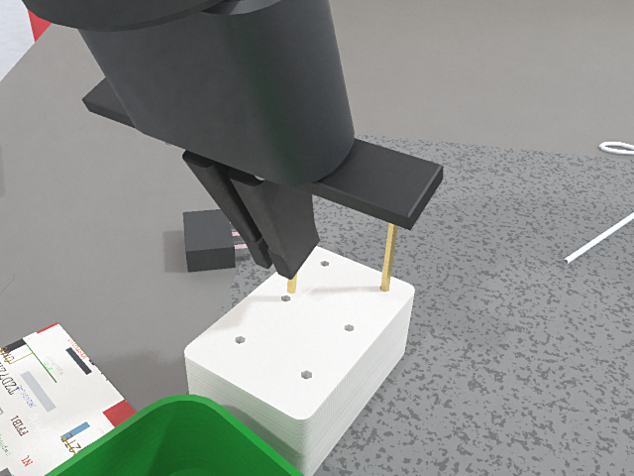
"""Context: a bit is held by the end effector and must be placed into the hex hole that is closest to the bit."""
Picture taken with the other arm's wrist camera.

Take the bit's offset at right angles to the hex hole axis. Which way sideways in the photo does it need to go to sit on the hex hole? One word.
left

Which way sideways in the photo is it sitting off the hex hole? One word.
right
